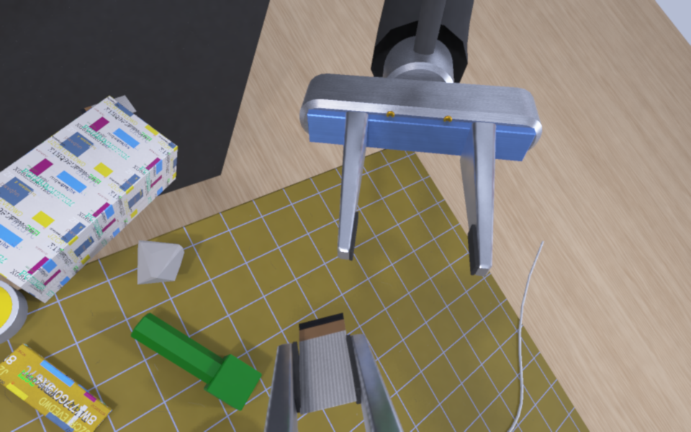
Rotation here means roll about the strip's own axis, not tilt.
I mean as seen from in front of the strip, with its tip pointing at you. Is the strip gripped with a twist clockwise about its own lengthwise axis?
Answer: yes
